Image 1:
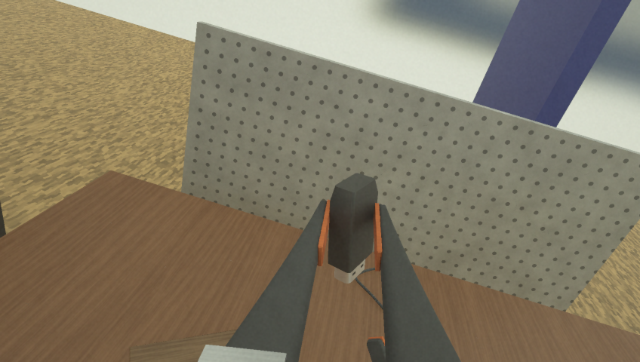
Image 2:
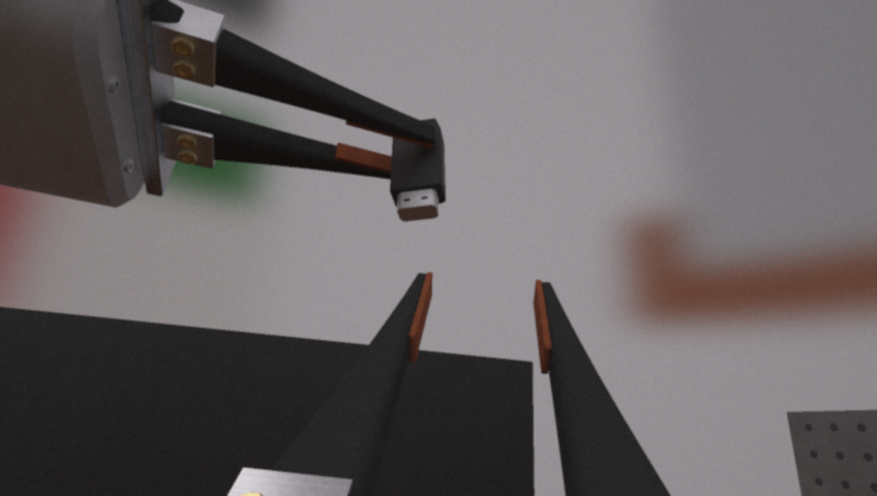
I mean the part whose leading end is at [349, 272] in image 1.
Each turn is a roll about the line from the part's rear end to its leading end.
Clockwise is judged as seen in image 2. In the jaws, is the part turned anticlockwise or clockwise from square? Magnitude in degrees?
31 degrees anticlockwise

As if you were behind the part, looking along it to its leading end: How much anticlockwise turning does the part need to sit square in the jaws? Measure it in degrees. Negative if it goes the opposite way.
31

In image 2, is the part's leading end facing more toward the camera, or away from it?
toward

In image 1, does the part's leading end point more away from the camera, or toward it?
away
